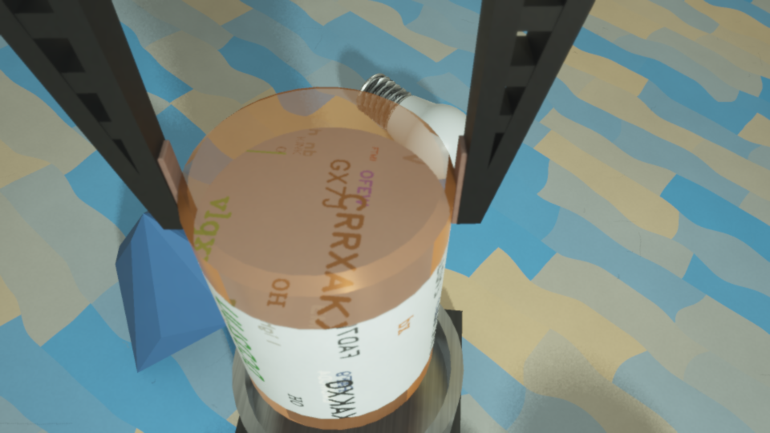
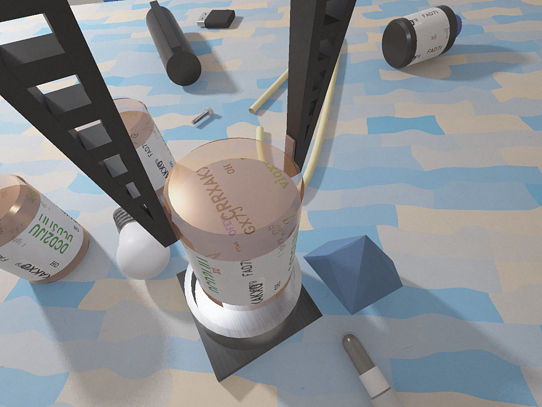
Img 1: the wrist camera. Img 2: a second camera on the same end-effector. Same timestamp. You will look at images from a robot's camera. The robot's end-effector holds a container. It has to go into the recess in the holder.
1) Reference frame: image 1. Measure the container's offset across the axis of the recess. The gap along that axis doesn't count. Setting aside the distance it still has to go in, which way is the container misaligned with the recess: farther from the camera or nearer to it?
Farther
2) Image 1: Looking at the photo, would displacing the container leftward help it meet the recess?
No
